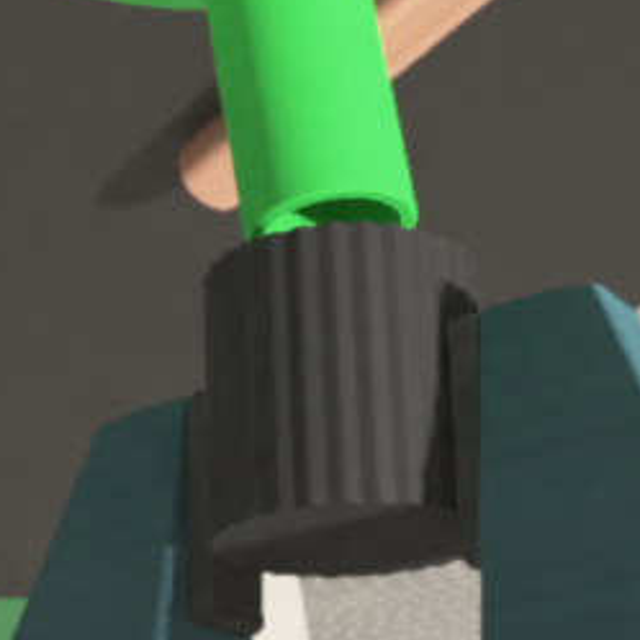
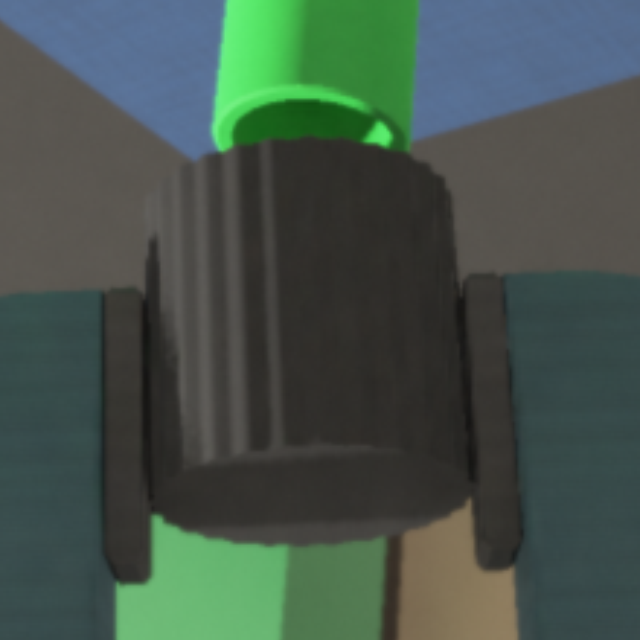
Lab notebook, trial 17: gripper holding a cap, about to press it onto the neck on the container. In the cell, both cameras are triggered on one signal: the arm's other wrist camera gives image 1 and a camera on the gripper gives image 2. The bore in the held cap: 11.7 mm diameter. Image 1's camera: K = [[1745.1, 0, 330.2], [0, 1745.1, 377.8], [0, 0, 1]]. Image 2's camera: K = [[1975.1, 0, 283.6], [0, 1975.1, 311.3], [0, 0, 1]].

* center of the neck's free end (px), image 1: (331, 232)
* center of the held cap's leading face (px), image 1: (340, 280)
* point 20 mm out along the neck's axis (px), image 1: (386, 529)
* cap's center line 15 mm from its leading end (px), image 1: (351, 512)
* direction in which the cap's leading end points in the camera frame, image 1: [-0.04, -0.94, 0.35]
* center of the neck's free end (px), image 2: (311, 142)
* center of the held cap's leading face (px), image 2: (298, 209)
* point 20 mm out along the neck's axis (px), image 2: (284, 474)
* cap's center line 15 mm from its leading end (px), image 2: (310, 465)
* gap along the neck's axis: 4 mm
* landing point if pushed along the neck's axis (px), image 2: (303, 149)
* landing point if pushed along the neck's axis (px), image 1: (330, 225)
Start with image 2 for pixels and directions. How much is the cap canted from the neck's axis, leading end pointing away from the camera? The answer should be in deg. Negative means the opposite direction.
-2
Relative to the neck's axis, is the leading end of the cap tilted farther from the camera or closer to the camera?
closer
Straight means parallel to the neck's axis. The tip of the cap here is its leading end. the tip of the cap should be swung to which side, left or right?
right
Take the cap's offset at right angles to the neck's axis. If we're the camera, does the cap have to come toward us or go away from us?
toward us
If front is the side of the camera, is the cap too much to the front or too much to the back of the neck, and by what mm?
Too much to the back, 1 mm.
